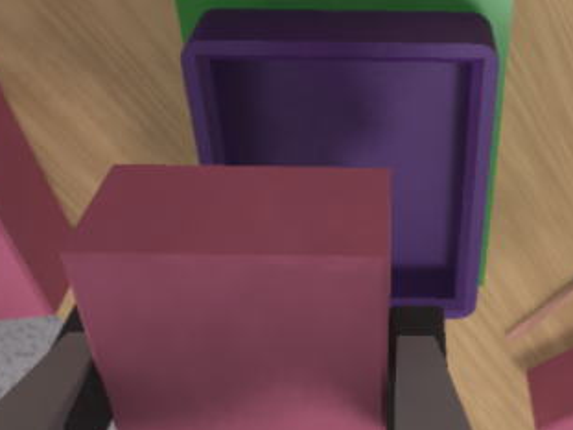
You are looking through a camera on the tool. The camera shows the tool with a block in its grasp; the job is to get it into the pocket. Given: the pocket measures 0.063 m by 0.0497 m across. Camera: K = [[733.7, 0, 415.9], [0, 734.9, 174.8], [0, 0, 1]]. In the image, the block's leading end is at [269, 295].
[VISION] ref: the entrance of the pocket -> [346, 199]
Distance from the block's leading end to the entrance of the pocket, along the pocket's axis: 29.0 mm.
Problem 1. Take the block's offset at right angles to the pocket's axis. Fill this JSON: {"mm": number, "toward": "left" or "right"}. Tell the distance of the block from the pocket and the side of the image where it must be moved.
{"mm": 12, "toward": "right"}
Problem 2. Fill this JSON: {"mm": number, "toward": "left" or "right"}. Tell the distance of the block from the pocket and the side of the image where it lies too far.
{"mm": 12, "toward": "left"}
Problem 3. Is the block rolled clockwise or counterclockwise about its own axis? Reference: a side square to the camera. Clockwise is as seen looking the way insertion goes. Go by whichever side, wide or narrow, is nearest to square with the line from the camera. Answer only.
Counterclockwise
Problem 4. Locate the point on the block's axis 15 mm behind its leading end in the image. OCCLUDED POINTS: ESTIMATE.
[254, 359]
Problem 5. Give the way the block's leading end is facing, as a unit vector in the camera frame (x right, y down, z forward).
[-0.01, -0.56, 0.83]
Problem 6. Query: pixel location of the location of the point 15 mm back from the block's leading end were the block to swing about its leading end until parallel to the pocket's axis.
[255, 362]
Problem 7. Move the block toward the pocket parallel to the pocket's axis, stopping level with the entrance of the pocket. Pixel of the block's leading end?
[290, 196]
